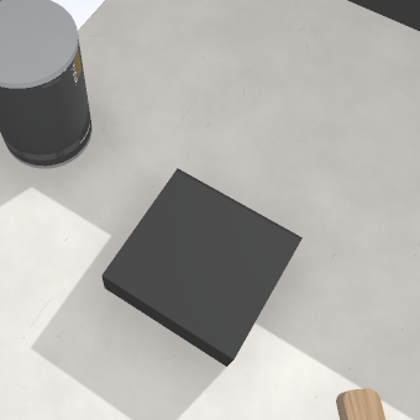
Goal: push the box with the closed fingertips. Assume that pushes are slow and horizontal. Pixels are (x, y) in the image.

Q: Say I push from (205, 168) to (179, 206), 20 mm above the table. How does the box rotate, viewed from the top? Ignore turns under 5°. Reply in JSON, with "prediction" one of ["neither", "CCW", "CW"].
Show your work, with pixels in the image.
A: In the image, it goes mostly down.
The center of mass is at (201, 263).
The push's line passes left of the center of mass.
Pushing down, left of the center of mass, turns it counterclockwise.
Answer: {"prediction": "CCW"}
